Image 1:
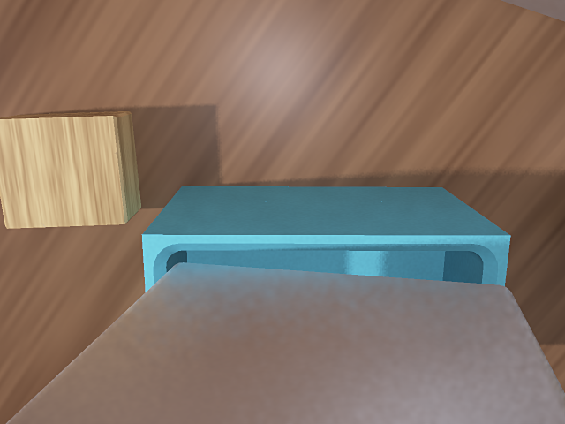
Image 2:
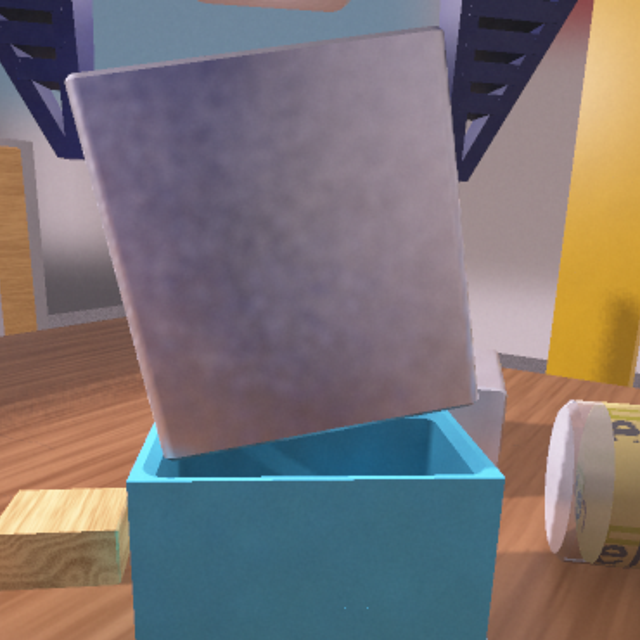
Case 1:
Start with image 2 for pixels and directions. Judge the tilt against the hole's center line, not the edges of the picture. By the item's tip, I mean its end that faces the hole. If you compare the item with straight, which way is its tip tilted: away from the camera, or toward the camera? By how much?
Away from the camera, 2 degrees

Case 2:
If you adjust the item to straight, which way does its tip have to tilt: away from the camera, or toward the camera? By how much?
Toward the camera, 2 degrees

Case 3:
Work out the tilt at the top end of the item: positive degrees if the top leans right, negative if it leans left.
-11°
